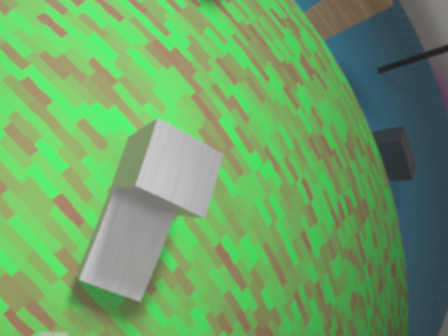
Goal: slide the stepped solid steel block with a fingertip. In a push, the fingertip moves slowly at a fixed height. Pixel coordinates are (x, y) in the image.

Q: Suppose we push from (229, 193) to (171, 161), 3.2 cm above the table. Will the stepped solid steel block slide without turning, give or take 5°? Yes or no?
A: No
